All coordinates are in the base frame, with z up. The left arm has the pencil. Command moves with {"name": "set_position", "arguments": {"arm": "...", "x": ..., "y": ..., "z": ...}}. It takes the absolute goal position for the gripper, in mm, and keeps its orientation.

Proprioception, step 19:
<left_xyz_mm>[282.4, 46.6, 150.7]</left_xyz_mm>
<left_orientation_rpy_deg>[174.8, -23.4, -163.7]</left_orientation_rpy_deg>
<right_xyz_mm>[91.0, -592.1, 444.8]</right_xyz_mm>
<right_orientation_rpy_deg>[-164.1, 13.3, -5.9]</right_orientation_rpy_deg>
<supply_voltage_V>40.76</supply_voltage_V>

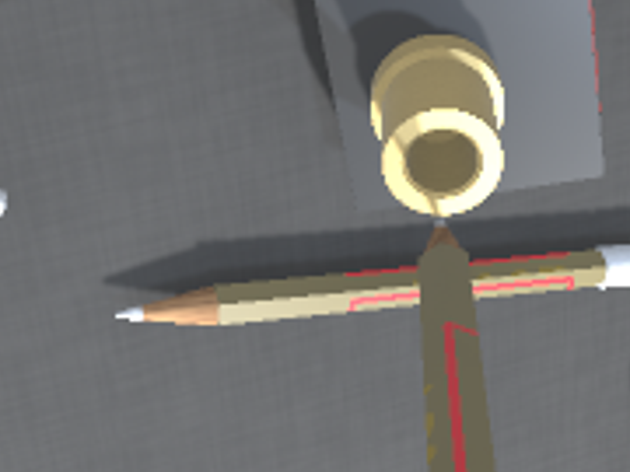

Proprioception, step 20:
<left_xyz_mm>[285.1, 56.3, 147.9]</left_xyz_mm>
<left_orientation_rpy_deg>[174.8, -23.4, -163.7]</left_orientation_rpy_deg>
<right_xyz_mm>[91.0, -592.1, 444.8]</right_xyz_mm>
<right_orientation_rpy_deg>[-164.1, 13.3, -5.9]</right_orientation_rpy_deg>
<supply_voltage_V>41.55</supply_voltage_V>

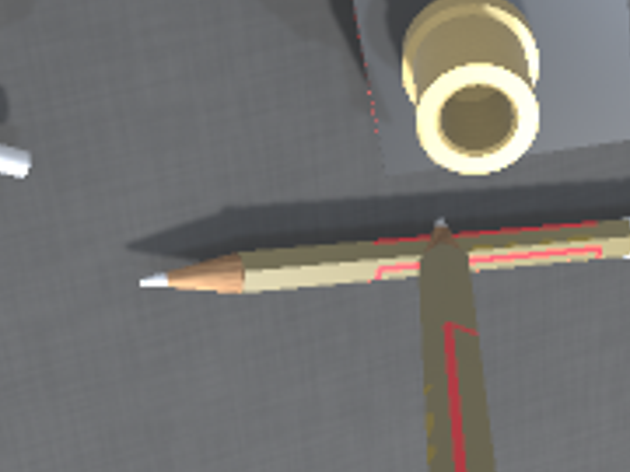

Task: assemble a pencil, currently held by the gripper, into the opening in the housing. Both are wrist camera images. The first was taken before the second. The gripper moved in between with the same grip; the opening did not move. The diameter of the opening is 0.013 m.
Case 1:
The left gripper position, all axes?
[285.1, 56.3, 147.9]
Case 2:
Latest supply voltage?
41.55 V
